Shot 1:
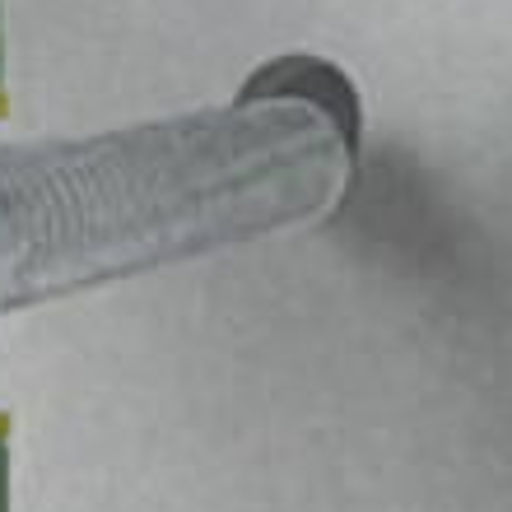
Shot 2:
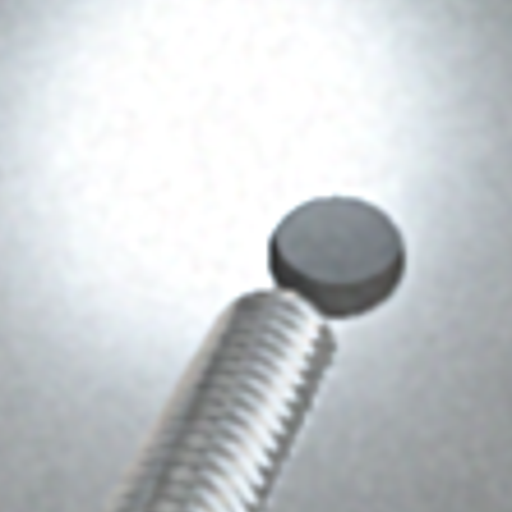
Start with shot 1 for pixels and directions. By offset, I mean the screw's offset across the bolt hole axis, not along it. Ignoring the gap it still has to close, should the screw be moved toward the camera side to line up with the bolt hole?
No
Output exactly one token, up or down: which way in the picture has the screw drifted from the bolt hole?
down
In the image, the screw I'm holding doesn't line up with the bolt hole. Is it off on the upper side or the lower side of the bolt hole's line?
lower
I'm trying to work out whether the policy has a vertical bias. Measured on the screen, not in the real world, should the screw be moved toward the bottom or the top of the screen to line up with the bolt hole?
Top
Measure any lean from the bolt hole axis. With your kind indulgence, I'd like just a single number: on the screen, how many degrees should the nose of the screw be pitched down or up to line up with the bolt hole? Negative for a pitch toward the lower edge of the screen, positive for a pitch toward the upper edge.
-10°
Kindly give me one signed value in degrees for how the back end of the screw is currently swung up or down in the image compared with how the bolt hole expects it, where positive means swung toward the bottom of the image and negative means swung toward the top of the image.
+10°
